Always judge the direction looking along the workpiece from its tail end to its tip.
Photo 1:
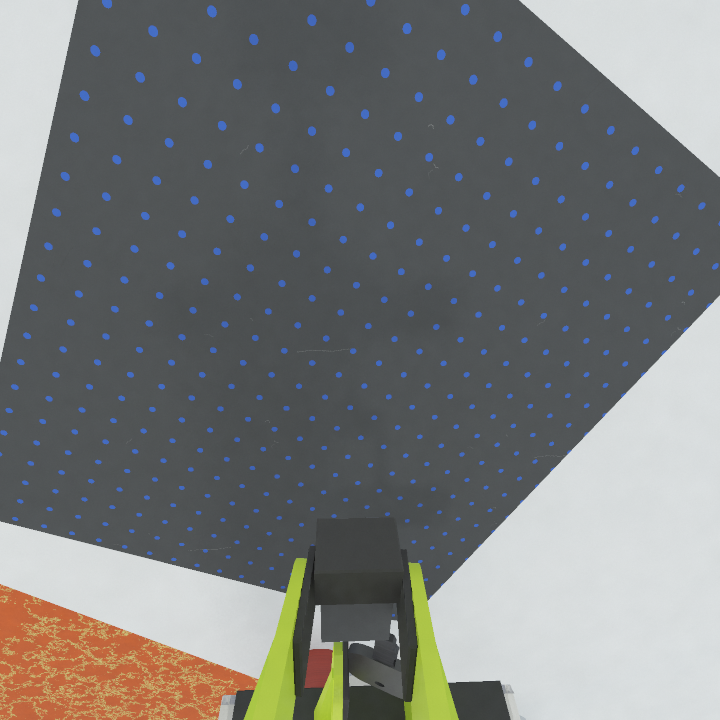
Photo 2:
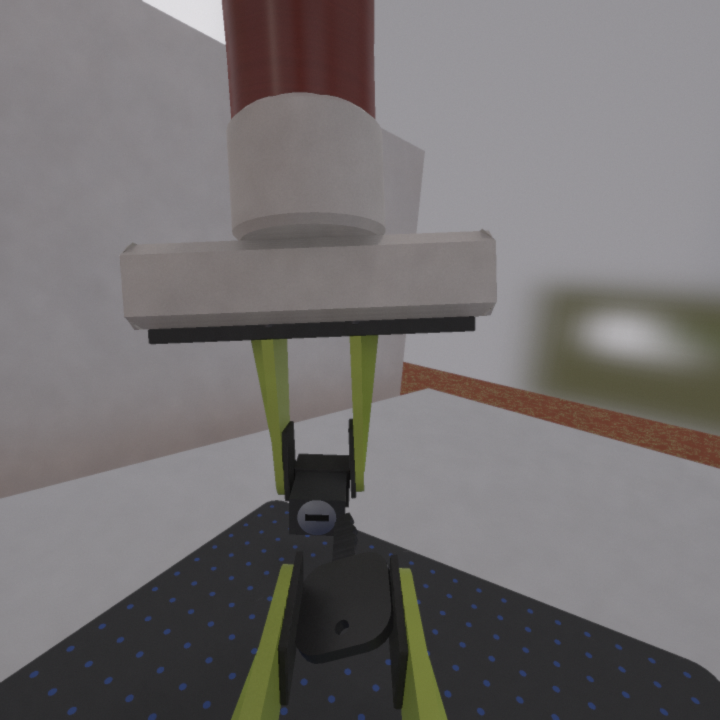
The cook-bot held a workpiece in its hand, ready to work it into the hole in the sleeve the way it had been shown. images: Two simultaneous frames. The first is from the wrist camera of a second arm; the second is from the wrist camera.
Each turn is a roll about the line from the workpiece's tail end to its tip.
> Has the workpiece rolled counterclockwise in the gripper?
Yes

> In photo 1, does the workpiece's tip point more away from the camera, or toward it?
Toward
